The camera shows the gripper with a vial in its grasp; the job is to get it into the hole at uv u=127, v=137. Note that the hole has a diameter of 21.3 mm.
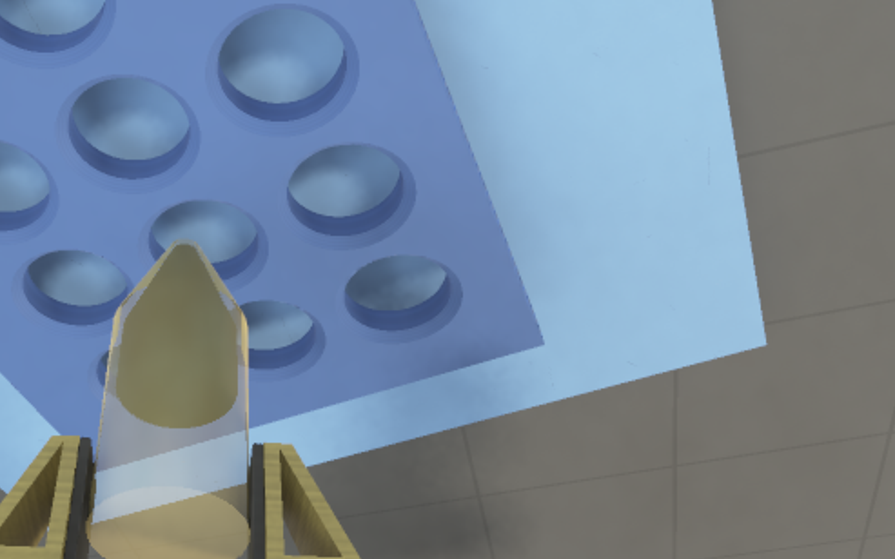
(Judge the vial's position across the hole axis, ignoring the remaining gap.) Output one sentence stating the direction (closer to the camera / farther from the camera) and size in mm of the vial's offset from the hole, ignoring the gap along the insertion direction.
The vial is 5.9 mm closer to the camera.
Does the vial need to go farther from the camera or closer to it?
Farther from the camera, by 5.9 mm.
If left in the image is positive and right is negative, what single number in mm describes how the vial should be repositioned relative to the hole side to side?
+10.6 mm
